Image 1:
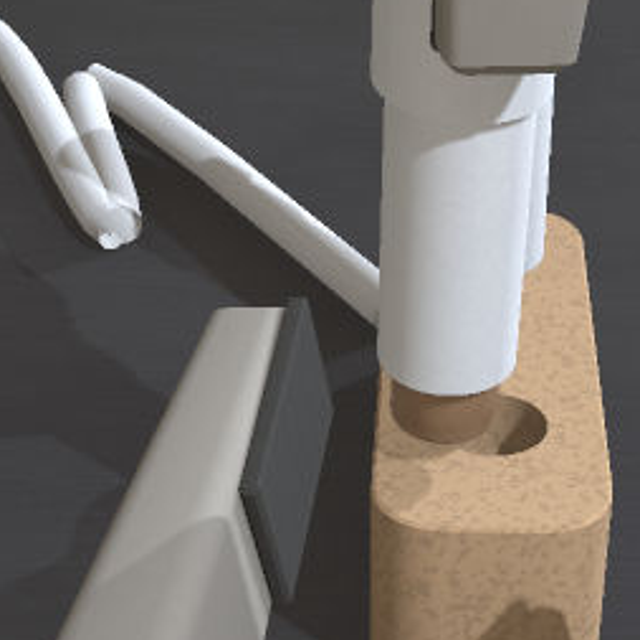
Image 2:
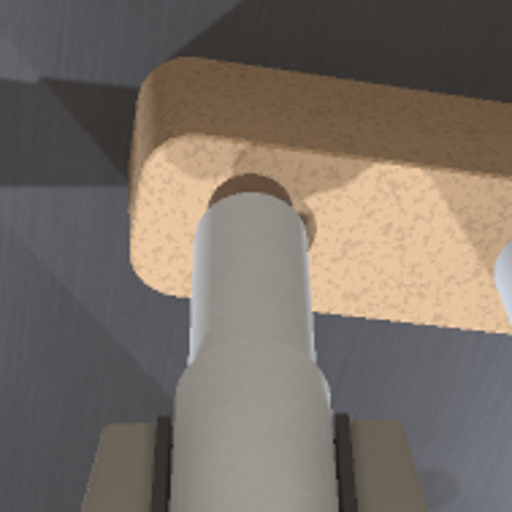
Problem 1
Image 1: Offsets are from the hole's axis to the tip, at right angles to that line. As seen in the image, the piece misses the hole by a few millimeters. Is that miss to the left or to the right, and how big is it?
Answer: To the left, 5.4 mm
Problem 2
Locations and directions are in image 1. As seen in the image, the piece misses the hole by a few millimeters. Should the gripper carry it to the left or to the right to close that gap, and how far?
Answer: To the right, 5.4 mm
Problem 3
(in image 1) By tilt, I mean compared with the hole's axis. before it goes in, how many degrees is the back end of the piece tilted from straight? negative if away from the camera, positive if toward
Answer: +3.8°
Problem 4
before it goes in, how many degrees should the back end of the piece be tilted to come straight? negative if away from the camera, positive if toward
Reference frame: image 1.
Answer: -3.8°
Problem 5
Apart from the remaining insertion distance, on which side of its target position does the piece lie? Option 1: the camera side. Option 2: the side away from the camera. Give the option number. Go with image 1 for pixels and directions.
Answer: 1
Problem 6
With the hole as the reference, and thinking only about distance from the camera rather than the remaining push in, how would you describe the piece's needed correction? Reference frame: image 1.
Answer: Further from the camera
